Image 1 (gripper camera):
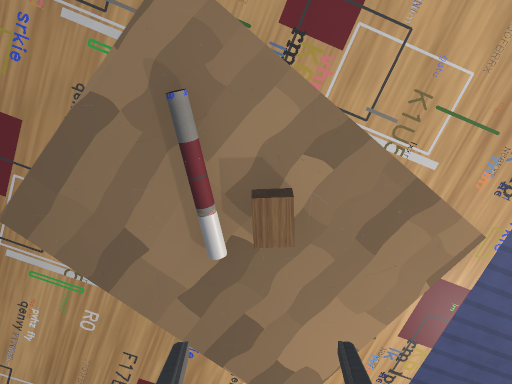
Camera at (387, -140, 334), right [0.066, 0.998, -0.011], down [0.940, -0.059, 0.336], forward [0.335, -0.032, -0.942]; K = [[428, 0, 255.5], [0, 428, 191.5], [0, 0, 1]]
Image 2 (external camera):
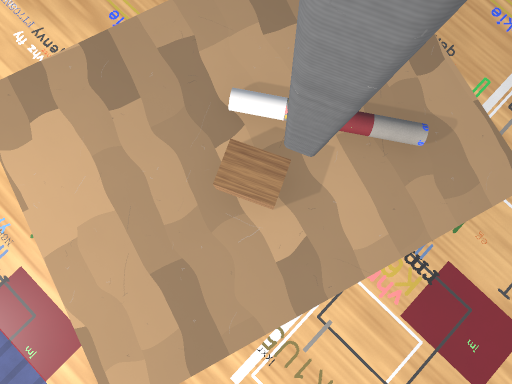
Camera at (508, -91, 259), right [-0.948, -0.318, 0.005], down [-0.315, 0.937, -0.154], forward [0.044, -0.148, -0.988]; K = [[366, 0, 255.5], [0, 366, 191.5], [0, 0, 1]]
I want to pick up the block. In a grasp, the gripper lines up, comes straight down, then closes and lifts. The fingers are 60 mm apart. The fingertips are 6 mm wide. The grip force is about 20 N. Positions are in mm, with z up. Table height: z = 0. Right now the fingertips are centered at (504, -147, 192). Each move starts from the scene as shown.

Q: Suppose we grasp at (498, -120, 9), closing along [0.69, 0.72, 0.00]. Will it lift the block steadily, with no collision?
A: No.

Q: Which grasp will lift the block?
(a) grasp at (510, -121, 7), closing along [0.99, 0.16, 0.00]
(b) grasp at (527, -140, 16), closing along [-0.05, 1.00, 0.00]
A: (b)

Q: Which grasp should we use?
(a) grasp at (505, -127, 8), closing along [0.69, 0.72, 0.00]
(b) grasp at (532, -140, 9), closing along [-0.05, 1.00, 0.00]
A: (b)

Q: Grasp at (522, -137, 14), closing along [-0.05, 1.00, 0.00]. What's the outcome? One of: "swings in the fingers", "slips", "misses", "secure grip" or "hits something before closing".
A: secure grip

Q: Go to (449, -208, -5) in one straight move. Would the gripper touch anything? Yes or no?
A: Yes

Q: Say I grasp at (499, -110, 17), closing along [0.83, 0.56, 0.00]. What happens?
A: The fingers miss it, and close on air.

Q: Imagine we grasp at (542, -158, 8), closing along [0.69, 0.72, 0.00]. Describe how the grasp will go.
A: A finger hits the marker on the way in.

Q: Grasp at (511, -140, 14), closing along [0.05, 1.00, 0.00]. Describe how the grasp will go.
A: It's held firmly, and lifts cleanly.

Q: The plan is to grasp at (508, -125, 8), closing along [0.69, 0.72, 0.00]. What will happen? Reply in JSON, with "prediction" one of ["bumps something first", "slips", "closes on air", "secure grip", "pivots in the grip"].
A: {"prediction": "slips"}

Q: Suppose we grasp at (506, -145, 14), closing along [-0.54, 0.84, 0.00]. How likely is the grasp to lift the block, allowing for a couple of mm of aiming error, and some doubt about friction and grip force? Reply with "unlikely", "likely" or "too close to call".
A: unlikely

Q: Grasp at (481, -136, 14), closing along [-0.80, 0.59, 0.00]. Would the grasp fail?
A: Yes.
